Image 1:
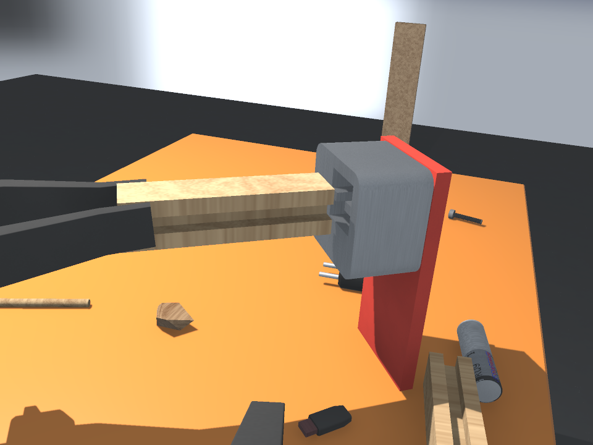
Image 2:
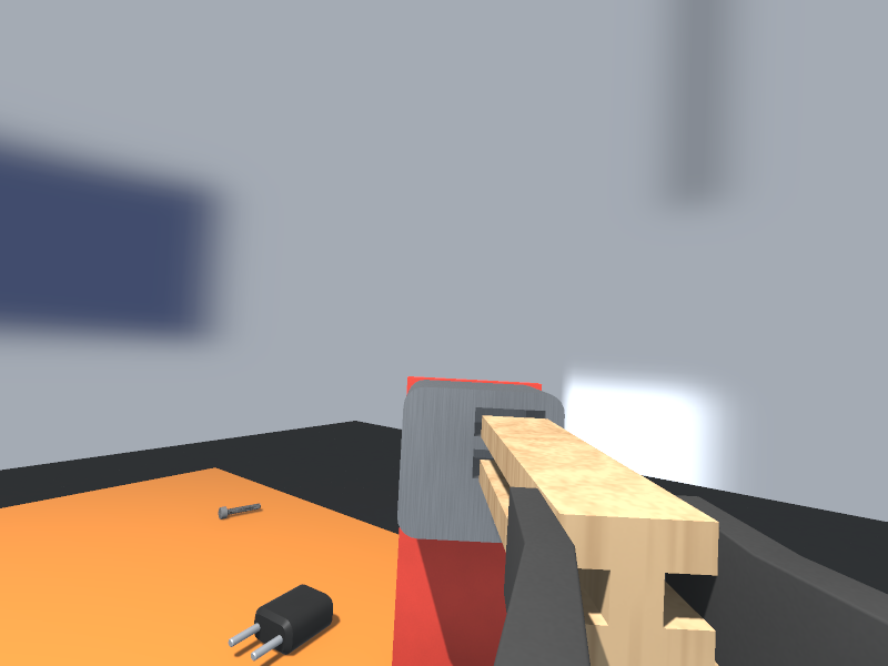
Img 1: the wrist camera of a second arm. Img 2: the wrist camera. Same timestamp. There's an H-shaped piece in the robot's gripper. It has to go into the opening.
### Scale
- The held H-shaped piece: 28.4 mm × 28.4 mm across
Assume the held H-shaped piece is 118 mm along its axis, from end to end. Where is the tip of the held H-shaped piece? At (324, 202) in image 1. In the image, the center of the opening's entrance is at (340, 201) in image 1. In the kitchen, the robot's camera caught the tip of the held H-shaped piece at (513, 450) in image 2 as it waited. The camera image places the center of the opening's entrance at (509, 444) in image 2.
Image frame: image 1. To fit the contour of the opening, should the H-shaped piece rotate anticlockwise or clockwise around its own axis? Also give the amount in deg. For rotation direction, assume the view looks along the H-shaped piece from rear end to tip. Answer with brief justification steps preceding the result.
Across its tip, its midline runs from (322, 224) to (326, 180)
Matched to the opening, that would run from (322, 224) to (326, 180)
So it's rolled about 0°
Answer: 0 degrees
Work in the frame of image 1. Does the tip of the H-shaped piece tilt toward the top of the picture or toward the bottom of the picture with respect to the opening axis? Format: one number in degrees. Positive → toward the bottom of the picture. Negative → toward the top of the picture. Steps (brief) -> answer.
Tip at (324, 202)
50 mm back along its center line: (242, 208)
If it were straight, that would be at (242, 208)
The difference has a component of 0.0 px toward the bottom of the picture
At about 1.74 px/mm, that's 0.0 / 1.74 = 0.0 mm
Its rear end leans asin(0.0 / 50) = 0° that way
Answer: 0
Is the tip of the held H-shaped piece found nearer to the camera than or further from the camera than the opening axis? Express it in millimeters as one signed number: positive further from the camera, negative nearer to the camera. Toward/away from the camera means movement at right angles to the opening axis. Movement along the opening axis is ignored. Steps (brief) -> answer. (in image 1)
Image 1: tip at (324, 202), opening at (340, 201)
Image 2: tip at (513, 450), opening at (509, 444)
Let g be the gap along the axis, d the offset away from image 1's camera, and s the offset downward in image 1
s ≈ 0.2 mm
In image 1 it looks 9.7 mm out along the axis: 0.93 g + 0.37 d = 9.7
In image 2 it looks -0.1 mm across the axis (right is positive): -0.95 d - 0.32 s = -0.1
Solving: g = 10.4 mm, d = 0.0 mm
Answer: 0.0
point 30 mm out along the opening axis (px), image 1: (293, 204)
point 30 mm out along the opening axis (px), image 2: (522, 460)
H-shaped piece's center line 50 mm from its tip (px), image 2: (541, 484)
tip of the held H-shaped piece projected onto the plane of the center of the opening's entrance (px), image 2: (508, 444)
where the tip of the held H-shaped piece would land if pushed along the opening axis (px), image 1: (340, 201)
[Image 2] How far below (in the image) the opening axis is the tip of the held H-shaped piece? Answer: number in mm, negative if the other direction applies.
0.2
